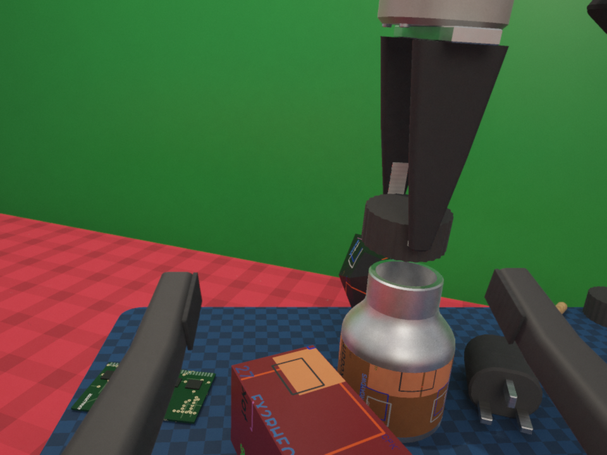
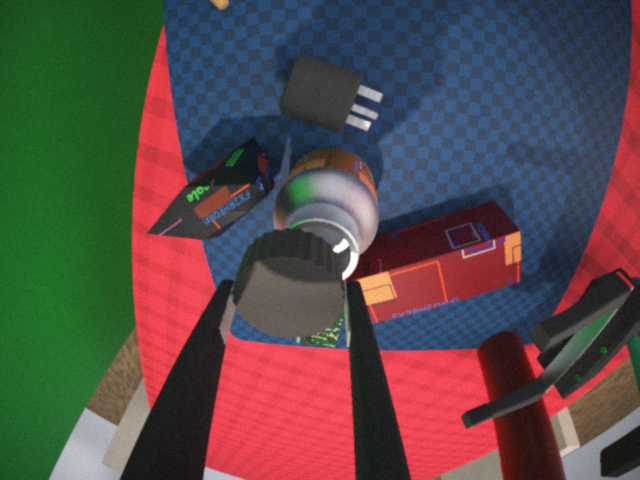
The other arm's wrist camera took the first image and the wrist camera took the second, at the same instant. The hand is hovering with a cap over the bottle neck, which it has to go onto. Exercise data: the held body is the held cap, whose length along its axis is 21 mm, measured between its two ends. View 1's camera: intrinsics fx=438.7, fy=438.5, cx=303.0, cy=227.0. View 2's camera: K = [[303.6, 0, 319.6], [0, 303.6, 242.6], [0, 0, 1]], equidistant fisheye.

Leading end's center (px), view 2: [291, 272]
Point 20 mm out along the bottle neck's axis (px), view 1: [410, 240]
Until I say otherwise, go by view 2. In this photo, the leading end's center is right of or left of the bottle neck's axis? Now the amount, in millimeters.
Left, 10.9 mm
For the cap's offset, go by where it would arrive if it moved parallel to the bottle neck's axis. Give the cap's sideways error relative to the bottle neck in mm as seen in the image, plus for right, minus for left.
-10.9 mm
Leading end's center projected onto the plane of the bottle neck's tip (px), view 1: [399, 265]
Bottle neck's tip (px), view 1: [405, 273]
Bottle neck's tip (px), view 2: [317, 255]
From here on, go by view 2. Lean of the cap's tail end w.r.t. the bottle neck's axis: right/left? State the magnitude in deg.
Right, 6.1°
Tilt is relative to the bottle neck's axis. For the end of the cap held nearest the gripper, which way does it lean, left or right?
right
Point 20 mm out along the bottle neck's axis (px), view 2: [313, 279]
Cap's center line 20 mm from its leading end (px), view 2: [288, 300]
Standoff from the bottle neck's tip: 14.9 mm
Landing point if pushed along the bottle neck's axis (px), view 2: [296, 254]
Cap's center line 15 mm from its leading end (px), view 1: [407, 218]
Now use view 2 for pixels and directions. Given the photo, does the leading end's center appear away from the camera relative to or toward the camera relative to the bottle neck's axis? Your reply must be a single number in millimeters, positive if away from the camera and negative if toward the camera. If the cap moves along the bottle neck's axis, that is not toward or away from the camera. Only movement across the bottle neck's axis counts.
2.9
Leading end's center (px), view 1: [403, 242]
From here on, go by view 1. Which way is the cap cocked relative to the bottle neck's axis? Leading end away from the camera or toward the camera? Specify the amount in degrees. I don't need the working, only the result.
Away, 5.9°
